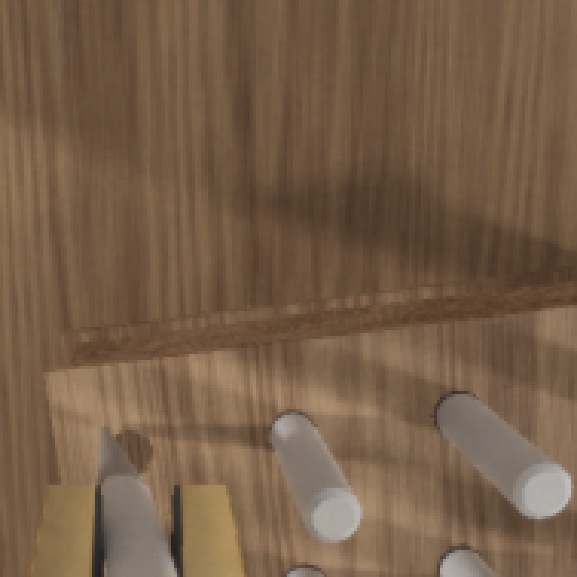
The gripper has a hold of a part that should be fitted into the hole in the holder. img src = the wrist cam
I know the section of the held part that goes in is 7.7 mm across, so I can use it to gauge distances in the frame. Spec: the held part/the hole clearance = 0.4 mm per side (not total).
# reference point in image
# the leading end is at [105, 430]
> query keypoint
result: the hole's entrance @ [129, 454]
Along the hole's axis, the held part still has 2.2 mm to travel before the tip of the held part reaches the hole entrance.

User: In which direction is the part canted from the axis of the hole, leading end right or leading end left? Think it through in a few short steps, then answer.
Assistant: Leading end at [105, 430]
50 mm back along its center line: [130, 531]
If it were straight, that would be at [94, 529]
The difference has a component of 36.1 px right
At about 7.83 px/mm, that's 36.1 / 7.83 = 4.6 mm
Its rear end leans asin(4.6 / 50) = 5° that way, so its leading end points left
Answer: left
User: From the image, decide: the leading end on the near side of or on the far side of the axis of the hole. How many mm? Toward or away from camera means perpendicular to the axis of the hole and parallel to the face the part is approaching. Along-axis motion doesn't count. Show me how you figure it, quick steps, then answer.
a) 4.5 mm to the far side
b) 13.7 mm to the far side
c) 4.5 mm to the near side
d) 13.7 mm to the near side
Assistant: Leading end at [105, 430], hole at [129, 454]
Gap along the axis ≈ 2.2 mm
Pushed straight in, it lands at [105, 427]
Its miss has a component of 25.3 px to the near side
Scale that way ≈ 5.67 px/mm
Offset = 25.3 / 5.67 = 4.5 mm
Answer: c
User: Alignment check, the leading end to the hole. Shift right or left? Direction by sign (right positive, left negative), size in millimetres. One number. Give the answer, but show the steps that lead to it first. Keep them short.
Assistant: Leading end at [105, 430], hole at [129, 454]
Gap along the axis ≈ 2.2 mm
Pushed straight in, it lands at [105, 427]
Its miss has a component of 25.5 px left
Scale that way ≈ 5.83 px/mm
Offset = 25.5 / 5.83 = 4.4 mm
Answer: 4.4
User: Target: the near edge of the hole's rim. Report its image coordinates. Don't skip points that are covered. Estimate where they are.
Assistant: [130, 430]
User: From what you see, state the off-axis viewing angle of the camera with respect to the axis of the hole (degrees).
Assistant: 16 deg
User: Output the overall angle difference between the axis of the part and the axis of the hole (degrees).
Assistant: 5 deg
